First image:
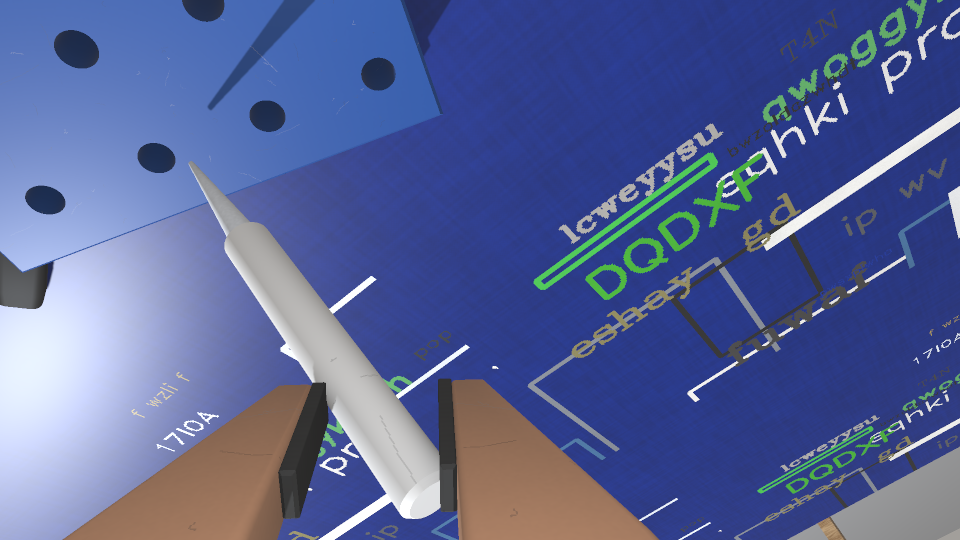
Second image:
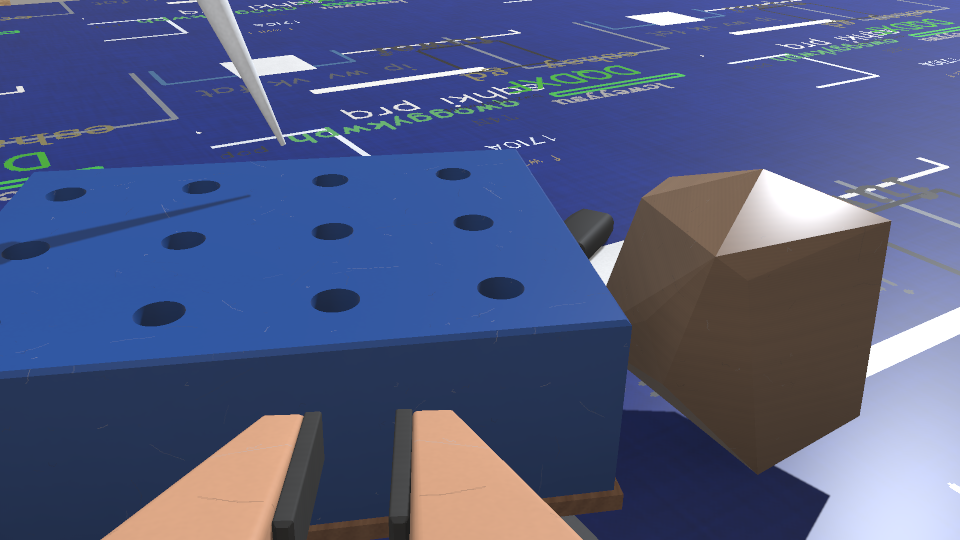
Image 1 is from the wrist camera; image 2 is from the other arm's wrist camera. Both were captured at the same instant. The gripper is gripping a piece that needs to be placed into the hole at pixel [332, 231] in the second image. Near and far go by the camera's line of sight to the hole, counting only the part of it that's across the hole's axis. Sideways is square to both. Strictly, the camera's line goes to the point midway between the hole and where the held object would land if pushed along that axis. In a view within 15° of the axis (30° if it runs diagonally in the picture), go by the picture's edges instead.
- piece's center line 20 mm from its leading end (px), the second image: (243, 62)
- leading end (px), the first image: (191, 163)
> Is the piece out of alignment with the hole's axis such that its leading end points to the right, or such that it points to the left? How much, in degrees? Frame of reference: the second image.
20.2 degrees right
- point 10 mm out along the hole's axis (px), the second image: (328, 185)
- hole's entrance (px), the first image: (76, 49)
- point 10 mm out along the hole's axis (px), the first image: (67, 68)
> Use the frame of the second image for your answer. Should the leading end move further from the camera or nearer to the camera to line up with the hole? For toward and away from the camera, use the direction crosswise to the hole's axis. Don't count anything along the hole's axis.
nearer
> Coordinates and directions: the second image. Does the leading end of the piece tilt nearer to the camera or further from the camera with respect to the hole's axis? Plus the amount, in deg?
7.4 degrees nearer
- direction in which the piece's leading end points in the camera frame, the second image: [0.35, 0.85, 0.39]
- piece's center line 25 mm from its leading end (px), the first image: (227, 214)
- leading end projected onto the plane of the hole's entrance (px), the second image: (287, 182)
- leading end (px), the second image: (283, 144)
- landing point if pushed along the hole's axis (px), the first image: (193, 144)
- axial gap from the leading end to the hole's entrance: 9.3 mm
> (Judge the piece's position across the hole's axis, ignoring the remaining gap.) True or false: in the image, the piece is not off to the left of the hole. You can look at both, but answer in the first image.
True
